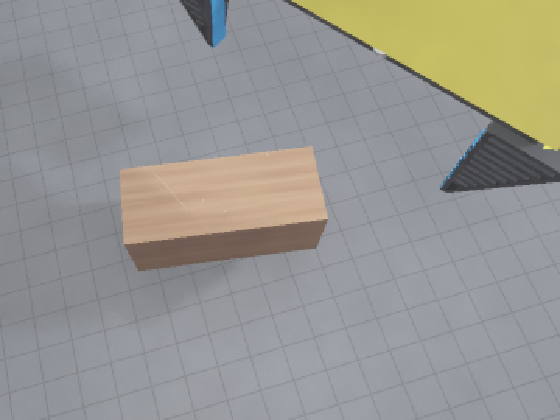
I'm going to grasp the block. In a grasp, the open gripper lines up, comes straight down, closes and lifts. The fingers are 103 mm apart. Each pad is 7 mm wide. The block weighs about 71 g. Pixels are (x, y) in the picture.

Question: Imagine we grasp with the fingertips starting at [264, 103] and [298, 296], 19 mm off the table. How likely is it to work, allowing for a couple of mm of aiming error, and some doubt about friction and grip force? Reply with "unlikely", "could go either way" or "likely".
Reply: likely
